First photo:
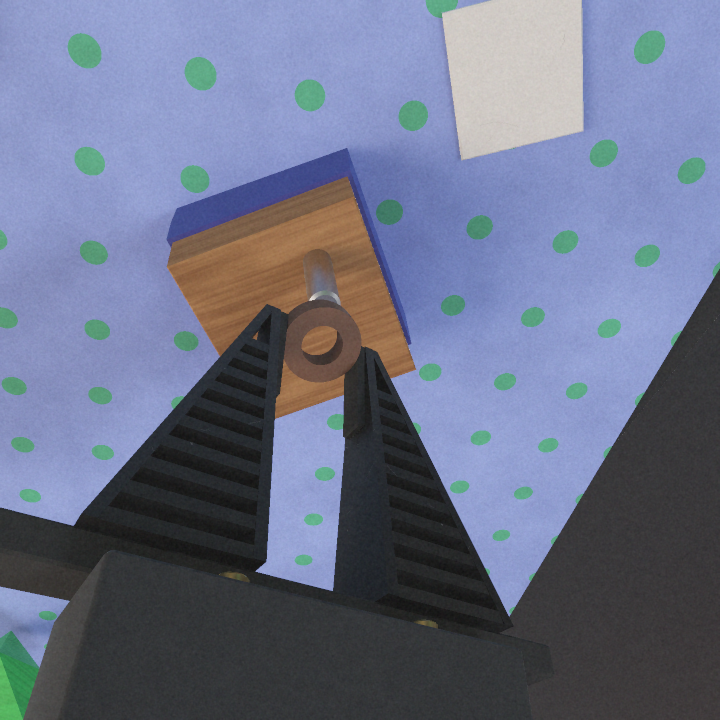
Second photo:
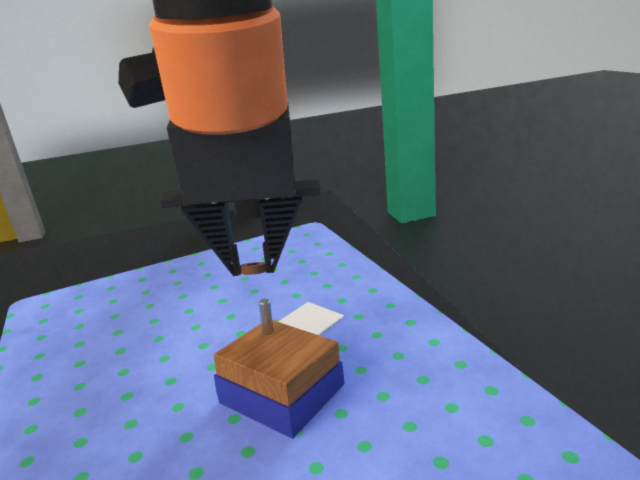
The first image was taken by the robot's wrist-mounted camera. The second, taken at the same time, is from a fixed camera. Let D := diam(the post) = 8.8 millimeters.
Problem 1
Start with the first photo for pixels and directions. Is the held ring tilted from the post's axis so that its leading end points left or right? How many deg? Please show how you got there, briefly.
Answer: Leading end at x=317, y=336
10 mm back along its center line: x=325, y=352
If it were straight, that would be at x=320, y=360
The difference has a component of 6.3 px right
At about 4.47 px/mm, that's 6.3 / 4.47 = 1.4 mm
Its rear end leans asin(1.4 / 10) = 8° that way, so its leading end points left
Answer: left, 8°

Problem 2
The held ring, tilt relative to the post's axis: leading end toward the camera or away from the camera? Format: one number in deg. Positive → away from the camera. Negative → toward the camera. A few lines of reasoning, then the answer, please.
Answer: If it were straight, the held ring would be seen about 33° from end-on
It's seen about 23° from end-on
Its rear end leans 33 - 23 = 10° toward the camera, so its leading end points away from the camera
Answer: +10

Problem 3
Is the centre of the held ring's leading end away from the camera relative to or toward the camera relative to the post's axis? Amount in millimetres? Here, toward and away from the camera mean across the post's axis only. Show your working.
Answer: The first photo: leading end at x=317, y=336, post at x=324, y=306
The second photo: leading end at x=253, y=272, post at x=264, y=300
Let g be the gap along the axis, d the offset away from the first photo's camera, and s the offset to the right in the first photo
s ≈ -3.0 mm
In the first photo it looks 6.7 mm out along the axis: 0.51 g + 0.86 d + 0.01 s = 6.7
In the second photo it looks 21.5 mm out along the axis: 0.89 g - 0.38 d + 0.24 s = 21.5
Solving: g = 22.6 mm, d = -5.6 mm
Answer: toward, 5.6 mm
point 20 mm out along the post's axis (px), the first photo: x=331, y=347
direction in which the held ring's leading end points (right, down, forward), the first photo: [-0.25, -0.38, 0.89]
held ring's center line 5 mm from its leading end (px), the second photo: x=253, y=265
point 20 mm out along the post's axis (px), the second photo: x=261, y=276
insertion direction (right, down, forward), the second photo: [0.06, 0.94, 0.35]
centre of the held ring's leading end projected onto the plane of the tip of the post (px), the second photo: x=256, y=299
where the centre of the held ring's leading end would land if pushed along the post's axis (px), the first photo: x=310, y=290

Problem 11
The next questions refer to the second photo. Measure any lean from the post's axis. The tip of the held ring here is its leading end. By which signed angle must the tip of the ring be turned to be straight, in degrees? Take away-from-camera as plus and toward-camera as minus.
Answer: +14°

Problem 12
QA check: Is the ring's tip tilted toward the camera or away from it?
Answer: The tip is tilted 14° toward the camera.
